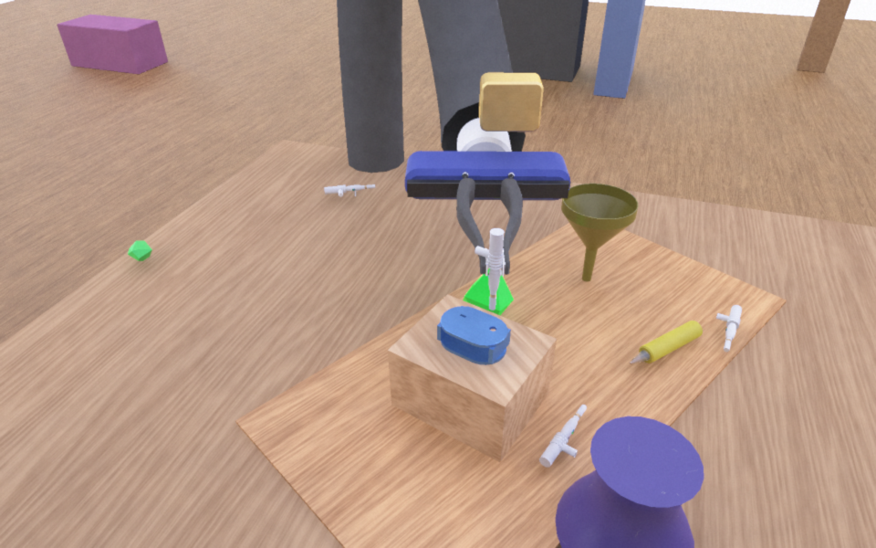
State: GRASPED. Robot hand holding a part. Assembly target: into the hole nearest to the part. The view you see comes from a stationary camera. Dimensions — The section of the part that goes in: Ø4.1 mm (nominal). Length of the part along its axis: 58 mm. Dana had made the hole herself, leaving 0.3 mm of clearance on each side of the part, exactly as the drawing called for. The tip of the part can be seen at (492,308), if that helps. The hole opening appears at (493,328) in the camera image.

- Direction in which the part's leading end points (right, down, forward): [0.00, 0.81, 0.58]
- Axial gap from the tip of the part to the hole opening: 17 mm
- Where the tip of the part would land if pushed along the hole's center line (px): (491,328)
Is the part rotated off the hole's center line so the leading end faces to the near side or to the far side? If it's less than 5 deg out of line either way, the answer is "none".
none
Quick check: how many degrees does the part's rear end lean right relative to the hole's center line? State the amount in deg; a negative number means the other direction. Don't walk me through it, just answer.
0.0
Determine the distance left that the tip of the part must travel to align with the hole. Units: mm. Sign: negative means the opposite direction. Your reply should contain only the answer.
-1
